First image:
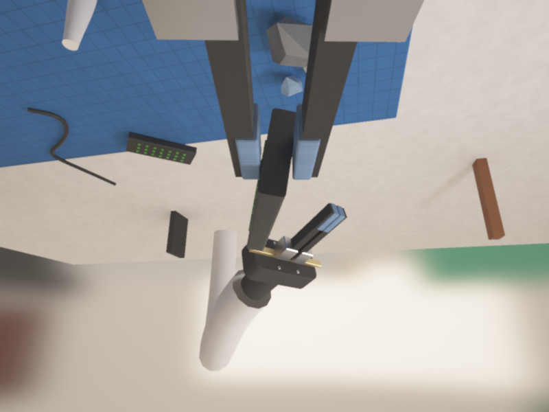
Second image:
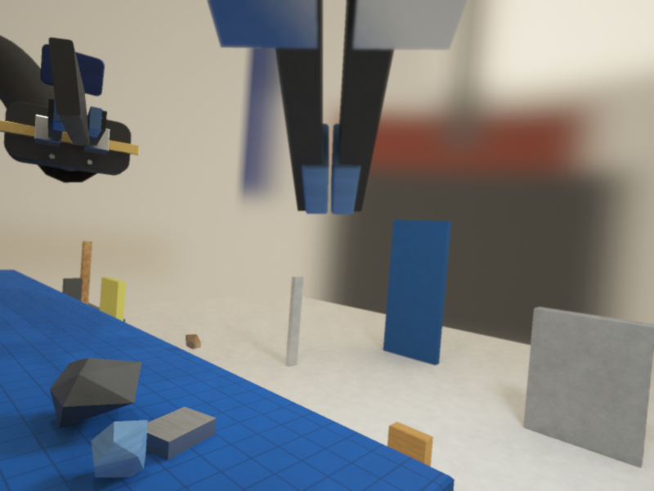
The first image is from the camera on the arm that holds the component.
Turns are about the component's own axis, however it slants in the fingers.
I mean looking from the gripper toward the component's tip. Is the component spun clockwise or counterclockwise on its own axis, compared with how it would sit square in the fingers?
Clockwise
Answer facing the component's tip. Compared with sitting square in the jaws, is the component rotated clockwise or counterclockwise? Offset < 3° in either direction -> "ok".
Counterclockwise
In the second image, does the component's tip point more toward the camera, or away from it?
Toward
